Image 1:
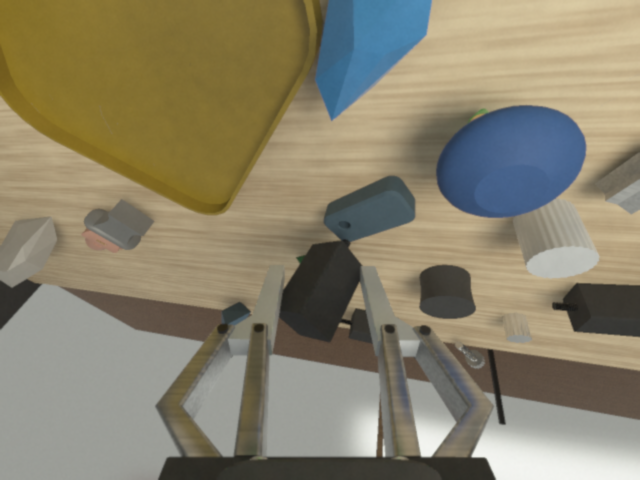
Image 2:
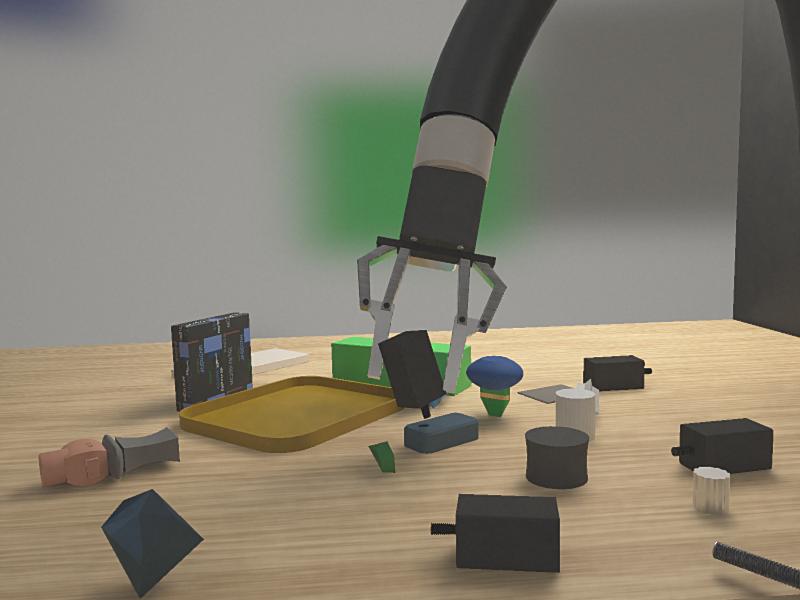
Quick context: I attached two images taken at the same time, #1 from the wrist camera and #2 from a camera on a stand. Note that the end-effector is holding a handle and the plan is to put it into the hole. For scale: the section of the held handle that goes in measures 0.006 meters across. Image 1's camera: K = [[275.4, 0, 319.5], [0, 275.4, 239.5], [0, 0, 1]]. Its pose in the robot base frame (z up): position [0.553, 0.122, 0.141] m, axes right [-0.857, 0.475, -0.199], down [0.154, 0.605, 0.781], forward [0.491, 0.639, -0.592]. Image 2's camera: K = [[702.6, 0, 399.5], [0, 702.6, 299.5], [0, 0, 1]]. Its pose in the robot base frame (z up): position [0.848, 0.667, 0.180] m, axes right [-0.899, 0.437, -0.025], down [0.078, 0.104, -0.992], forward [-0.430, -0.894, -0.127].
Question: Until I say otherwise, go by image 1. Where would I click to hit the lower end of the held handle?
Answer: [346, 241]
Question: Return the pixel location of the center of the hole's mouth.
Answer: [344, 225]
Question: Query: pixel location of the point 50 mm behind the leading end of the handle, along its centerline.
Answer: [309, 309]
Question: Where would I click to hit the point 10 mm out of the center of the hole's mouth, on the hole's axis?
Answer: [341, 237]
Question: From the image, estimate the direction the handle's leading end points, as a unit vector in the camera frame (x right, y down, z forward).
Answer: [0.46, -0.72, 0.52]
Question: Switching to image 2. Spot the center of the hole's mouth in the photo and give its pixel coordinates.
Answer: [423, 425]
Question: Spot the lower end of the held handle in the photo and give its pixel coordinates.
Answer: [427, 417]
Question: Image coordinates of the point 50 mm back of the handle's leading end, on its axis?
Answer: [406, 350]
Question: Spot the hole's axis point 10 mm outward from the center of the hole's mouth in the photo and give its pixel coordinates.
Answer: [423, 411]
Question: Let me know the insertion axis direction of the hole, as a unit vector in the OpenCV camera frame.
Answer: [0.03, 0.99, 0.13]
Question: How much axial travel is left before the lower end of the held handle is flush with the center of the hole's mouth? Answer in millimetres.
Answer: 8 mm
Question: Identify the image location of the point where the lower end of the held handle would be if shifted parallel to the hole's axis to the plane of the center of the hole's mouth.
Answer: [427, 427]
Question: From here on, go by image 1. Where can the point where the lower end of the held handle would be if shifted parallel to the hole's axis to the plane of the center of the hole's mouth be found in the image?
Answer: [348, 232]
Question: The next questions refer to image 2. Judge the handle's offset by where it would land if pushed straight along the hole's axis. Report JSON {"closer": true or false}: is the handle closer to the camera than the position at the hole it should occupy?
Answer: {"closer": true}
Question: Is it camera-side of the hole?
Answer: Yes.
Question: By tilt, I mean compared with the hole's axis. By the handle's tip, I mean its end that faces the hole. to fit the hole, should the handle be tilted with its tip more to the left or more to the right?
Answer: left
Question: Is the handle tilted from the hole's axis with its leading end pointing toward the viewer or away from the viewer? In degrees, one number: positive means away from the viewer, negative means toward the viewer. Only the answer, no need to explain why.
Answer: 1
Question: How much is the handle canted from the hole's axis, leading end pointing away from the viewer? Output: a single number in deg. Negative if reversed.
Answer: 1
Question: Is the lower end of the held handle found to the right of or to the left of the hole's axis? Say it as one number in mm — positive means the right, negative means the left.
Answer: 3
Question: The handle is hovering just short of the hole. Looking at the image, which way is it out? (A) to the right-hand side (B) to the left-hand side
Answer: A
